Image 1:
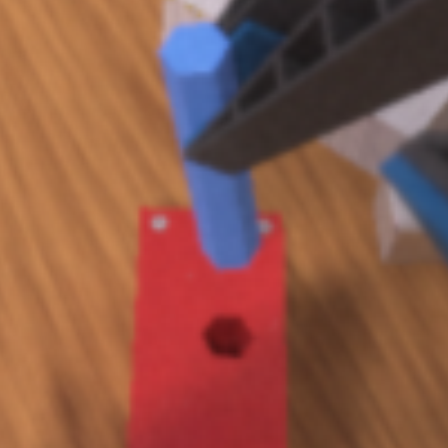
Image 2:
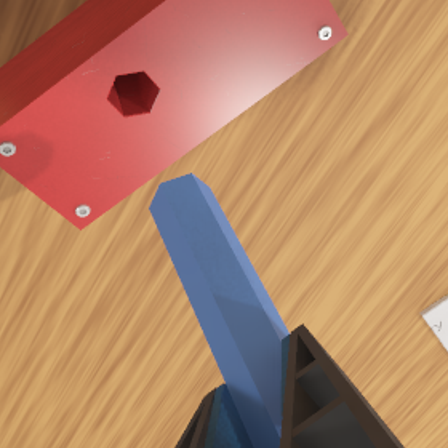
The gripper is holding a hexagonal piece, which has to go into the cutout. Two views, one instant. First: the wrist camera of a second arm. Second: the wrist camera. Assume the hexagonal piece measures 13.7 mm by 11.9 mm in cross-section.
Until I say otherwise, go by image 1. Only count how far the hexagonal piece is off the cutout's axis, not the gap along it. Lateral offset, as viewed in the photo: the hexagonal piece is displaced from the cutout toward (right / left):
Left

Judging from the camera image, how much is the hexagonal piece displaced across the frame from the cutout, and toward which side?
2.4 mm toward the left

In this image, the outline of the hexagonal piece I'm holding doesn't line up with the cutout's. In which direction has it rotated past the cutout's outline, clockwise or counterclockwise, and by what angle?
Counterclockwise, 4°.

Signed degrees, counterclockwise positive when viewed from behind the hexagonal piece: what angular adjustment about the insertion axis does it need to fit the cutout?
-4

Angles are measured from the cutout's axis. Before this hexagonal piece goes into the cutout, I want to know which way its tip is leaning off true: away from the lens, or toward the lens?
Away from the lens

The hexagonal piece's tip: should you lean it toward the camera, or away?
toward

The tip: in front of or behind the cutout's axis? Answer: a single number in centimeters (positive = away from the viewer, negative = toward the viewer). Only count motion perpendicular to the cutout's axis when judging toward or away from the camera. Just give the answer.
-0.15

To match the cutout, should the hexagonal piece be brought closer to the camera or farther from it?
Farther
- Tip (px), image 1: (231, 247)
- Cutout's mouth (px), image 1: (228, 336)
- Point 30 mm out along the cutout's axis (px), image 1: (237, 276)
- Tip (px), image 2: (179, 196)
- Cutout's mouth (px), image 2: (133, 94)
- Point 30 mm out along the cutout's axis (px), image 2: (154, 155)
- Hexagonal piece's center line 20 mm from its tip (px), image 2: (213, 265)
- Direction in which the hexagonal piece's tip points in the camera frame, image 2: [-0.42, -0.65, 0.63]
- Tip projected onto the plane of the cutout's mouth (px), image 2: (143, 98)
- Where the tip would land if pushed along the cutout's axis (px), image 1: (218, 339)

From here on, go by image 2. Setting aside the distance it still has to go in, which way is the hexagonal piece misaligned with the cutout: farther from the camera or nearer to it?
Farther
